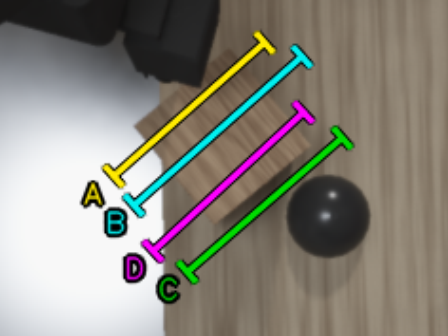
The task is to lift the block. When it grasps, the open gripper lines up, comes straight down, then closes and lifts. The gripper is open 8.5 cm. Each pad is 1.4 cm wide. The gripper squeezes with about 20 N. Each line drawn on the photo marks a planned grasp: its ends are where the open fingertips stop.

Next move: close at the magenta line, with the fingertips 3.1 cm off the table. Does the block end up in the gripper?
Yes.
